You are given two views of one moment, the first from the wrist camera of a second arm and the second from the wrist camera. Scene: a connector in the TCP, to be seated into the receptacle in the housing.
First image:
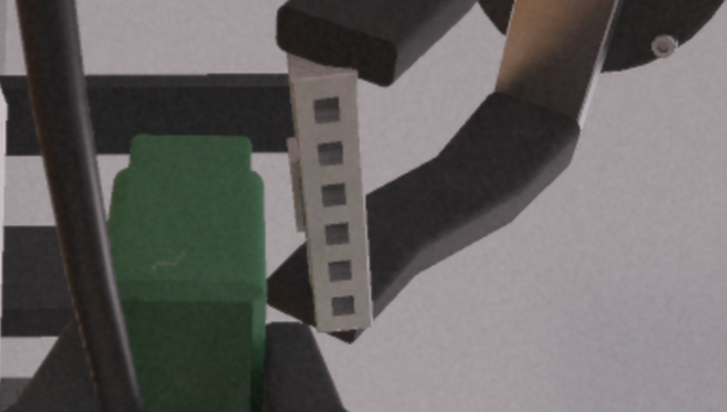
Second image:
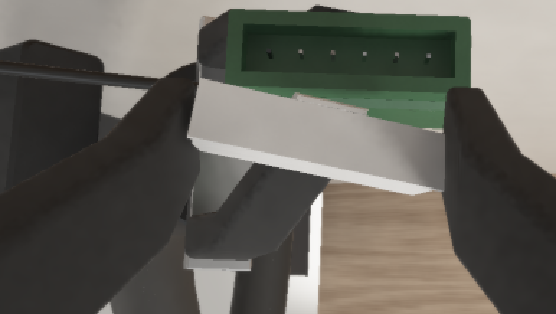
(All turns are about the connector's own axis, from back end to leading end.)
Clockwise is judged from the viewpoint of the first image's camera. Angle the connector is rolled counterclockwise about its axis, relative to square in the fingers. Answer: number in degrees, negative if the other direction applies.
9

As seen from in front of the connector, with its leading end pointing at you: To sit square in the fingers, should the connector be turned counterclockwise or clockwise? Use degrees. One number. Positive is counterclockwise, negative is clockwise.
-9

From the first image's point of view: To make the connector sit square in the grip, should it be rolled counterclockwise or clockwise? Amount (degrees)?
clockwise, 9 degrees

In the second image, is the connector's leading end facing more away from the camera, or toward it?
away

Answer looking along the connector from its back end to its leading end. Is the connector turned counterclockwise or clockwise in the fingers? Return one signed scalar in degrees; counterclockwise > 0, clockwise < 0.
-9
